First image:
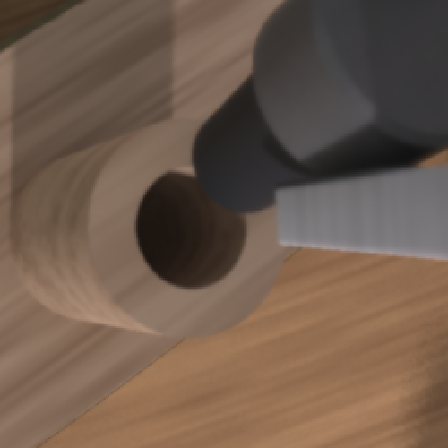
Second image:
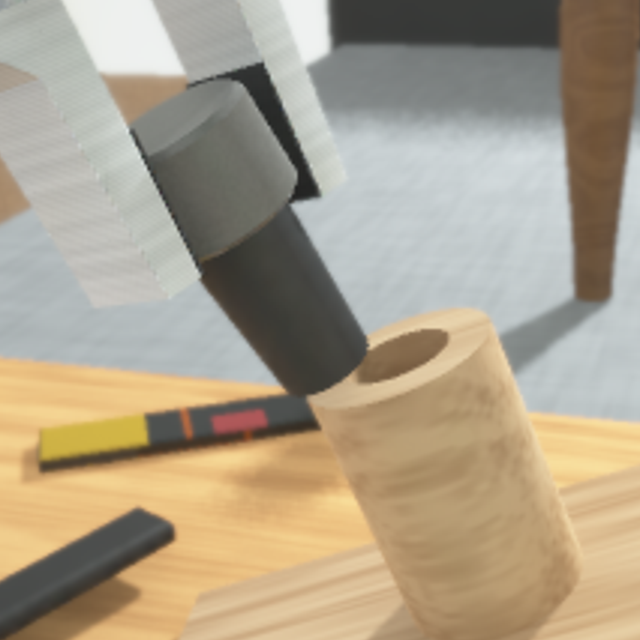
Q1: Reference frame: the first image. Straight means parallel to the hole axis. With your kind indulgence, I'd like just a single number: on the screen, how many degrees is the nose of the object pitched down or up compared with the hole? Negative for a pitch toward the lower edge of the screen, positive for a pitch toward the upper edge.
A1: -12°

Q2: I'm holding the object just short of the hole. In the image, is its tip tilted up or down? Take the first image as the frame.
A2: Down

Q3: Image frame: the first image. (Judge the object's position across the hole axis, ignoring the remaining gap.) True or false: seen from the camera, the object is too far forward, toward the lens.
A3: False

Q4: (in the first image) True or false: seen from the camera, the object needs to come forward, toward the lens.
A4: True

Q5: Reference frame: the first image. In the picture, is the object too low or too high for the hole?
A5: It's too high in the picture.
